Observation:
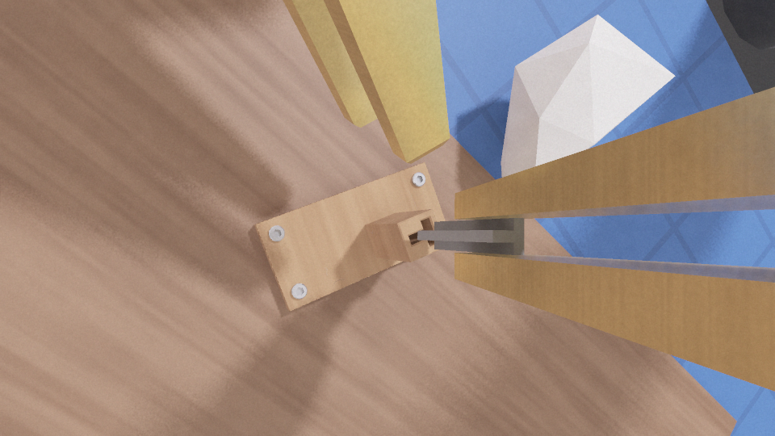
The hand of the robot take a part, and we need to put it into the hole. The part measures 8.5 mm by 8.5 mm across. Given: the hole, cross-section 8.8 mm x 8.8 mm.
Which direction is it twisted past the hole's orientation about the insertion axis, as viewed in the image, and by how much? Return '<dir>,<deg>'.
clockwise,22
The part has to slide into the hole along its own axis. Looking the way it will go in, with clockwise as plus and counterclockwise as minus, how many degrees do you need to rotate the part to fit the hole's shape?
-22°
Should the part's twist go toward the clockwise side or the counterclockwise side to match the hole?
counterclockwise
